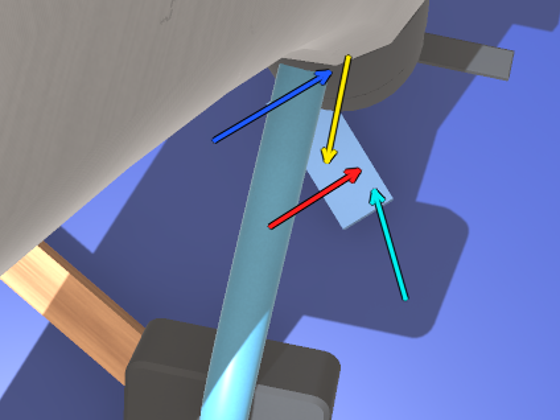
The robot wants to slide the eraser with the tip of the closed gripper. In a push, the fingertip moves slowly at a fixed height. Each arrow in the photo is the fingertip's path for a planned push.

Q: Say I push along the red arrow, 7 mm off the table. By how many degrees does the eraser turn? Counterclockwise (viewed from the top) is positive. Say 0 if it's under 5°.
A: 44
